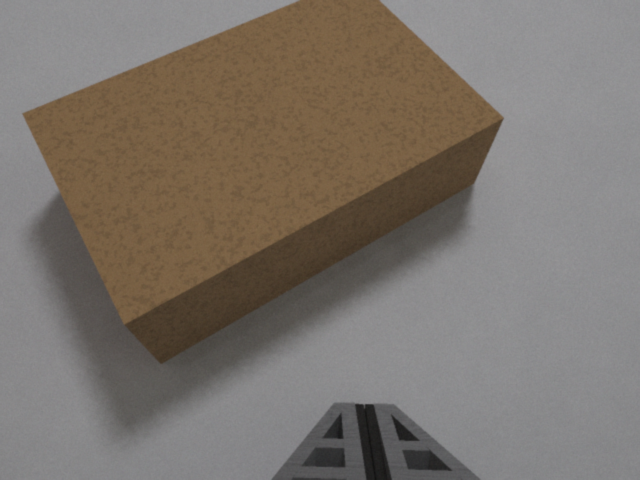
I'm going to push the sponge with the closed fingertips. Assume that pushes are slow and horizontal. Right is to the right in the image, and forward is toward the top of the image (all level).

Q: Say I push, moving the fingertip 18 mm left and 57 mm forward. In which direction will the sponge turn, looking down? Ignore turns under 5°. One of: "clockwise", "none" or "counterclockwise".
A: none

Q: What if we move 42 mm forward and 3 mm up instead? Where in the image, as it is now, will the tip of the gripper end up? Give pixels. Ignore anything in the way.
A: (357, 255)
